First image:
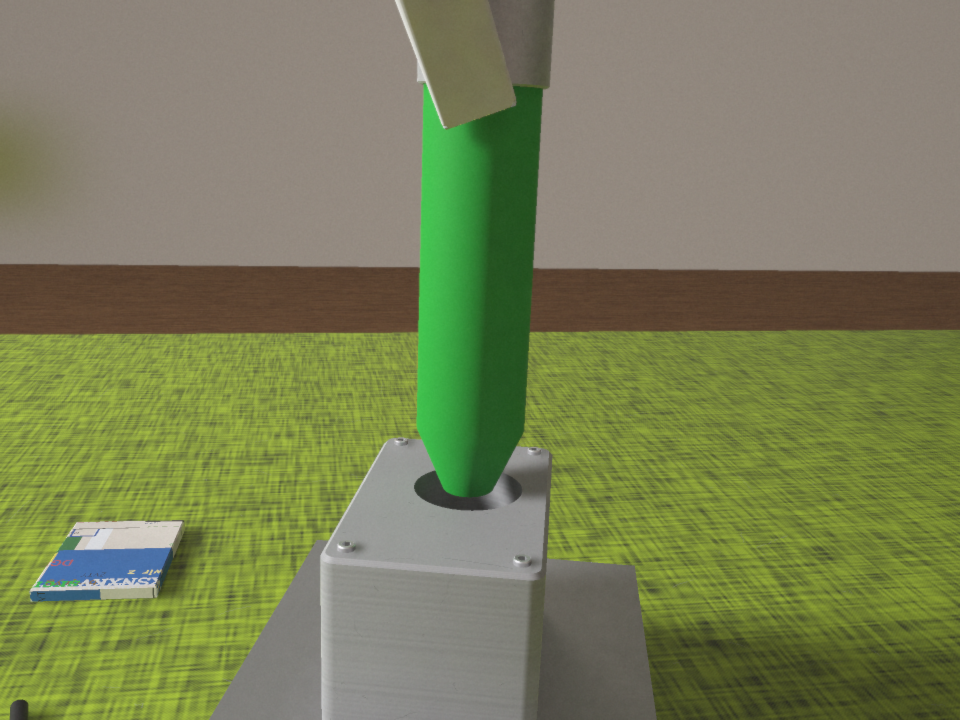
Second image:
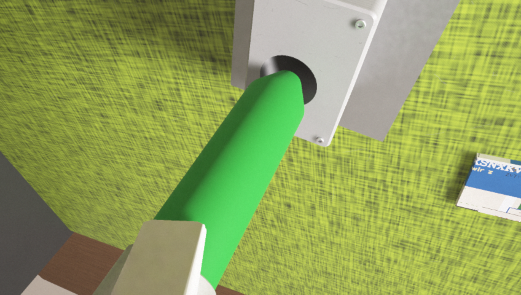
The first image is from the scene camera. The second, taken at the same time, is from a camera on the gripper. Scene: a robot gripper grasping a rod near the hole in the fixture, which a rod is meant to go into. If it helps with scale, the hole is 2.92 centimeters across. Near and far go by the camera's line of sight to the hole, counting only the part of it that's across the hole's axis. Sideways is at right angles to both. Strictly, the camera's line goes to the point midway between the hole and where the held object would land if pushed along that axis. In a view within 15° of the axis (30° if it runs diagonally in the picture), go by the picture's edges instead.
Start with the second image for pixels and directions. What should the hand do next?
It's lined up and straight, so slide it straight in.
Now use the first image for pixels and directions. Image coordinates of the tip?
[468, 486]
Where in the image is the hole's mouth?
[468, 487]
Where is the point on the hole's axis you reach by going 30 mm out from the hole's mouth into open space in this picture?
[472, 380]
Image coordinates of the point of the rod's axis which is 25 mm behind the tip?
[471, 398]
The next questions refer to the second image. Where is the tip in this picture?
[287, 82]
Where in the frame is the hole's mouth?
[287, 82]
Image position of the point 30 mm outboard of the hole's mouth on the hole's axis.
[263, 122]
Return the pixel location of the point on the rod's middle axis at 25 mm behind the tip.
[267, 115]
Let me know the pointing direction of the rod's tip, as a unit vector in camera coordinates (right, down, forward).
[0.39, -0.68, 0.62]
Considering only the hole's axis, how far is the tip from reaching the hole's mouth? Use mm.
0.2 mm
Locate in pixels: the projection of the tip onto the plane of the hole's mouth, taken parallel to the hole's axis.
[287, 82]
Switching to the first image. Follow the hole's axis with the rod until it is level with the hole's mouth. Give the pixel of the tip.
[468, 487]
